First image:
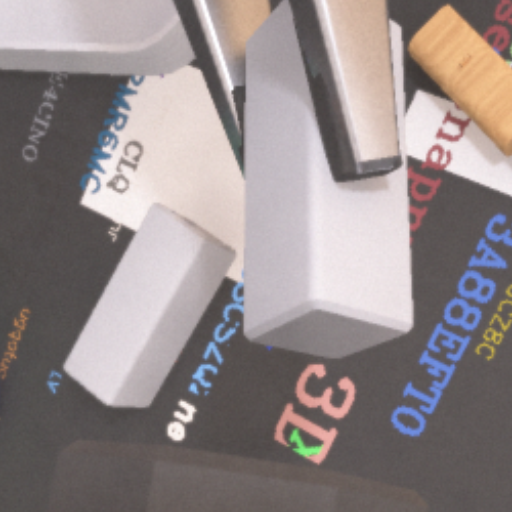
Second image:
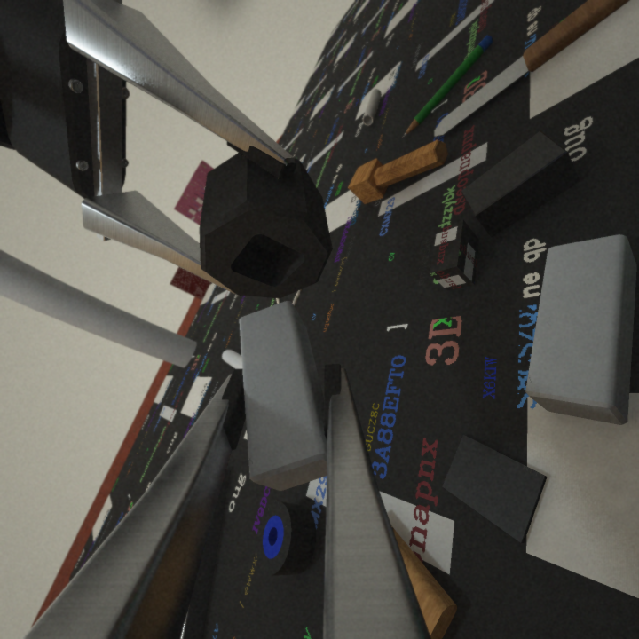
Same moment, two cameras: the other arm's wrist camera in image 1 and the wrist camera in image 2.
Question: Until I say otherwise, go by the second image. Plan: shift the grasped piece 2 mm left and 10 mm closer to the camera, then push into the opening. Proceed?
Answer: Not yet. Tilt the grasped piece's back end 5 degrees left and 8 degrees farther from the camera, pivoting on its tip. Turn it 36 degrees counterclockwise, as seen from its back end. Then make that move, and slide it straight in.

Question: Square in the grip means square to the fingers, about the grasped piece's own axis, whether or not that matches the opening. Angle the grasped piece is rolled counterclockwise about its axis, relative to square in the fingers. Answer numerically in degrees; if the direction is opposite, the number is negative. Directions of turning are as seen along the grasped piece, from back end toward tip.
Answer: 11
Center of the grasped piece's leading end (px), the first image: [327, 336]
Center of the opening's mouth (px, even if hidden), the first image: [253, 470]
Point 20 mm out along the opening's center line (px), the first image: [271, 354]
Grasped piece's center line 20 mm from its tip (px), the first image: [325, 231]
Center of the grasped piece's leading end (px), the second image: [274, 323]
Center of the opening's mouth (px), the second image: [268, 263]
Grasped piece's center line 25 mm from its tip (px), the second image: [282, 373]
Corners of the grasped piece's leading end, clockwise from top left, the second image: [241, 317], [288, 299], [304, 328], [262, 343]
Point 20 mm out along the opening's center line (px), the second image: [269, 299]
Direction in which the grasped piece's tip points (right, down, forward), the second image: [-0.24, -0.75, 0.62]
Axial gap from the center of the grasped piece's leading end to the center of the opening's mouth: 26 mm
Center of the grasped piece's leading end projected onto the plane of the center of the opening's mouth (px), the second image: [272, 277]
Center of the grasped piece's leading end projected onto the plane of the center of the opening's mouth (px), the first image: [306, 479]
